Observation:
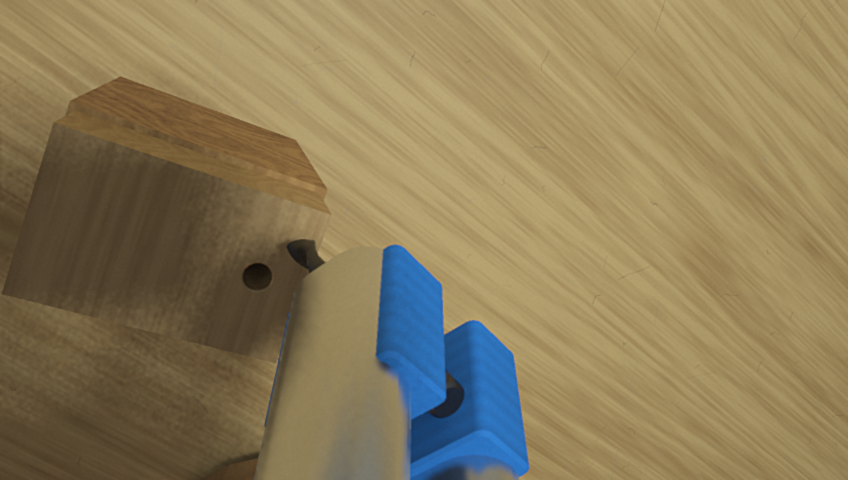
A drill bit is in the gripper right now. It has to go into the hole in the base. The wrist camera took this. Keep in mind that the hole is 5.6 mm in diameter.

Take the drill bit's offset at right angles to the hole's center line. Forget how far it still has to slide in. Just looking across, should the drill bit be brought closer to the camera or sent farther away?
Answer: farther away

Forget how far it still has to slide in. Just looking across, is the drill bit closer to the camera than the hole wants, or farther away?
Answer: closer

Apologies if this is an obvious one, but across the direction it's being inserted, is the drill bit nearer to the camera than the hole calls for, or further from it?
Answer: nearer

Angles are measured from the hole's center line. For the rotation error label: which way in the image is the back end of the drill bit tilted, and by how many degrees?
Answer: Right, 11.8°

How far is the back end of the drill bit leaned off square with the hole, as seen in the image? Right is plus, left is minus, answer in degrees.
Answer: 11.8°

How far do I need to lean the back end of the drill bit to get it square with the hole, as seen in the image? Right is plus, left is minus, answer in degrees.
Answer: -11.8°

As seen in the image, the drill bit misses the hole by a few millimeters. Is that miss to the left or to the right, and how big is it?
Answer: To the right, 9 mm

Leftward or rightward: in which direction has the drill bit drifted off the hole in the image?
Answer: Rightward

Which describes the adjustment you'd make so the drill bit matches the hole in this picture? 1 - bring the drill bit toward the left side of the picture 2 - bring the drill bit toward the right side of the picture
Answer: 1

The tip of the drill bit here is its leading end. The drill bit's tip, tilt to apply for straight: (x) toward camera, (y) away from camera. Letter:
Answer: y

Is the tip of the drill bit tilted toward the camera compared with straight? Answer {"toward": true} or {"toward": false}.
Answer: {"toward": true}

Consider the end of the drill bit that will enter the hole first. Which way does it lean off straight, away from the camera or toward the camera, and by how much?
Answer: Toward the camera, 7.3°
